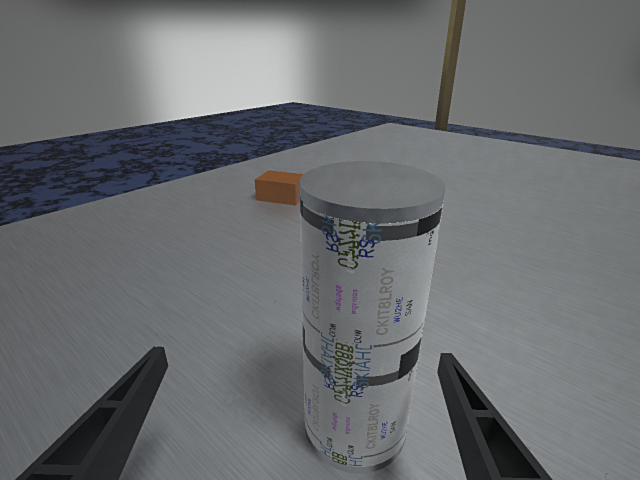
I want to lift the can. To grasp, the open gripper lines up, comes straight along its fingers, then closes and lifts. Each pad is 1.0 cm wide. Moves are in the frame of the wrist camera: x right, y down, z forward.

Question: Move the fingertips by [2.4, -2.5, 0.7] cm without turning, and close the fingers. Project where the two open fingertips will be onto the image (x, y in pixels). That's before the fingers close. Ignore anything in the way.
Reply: [228, 292] and [490, 297]

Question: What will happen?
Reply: It's held firmly, and lifts cleanly.
